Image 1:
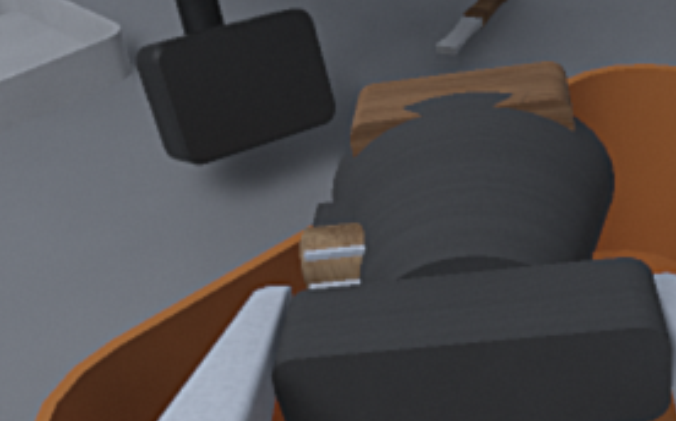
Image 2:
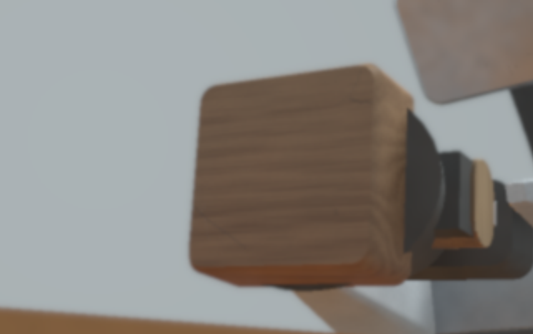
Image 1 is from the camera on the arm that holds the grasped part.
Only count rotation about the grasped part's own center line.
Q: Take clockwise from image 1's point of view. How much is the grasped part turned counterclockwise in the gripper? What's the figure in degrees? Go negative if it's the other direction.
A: +6
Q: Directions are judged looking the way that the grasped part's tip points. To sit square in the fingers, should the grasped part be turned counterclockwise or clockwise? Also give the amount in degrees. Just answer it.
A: 6° clockwise
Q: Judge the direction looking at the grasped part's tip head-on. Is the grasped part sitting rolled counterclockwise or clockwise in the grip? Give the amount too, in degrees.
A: 6° clockwise
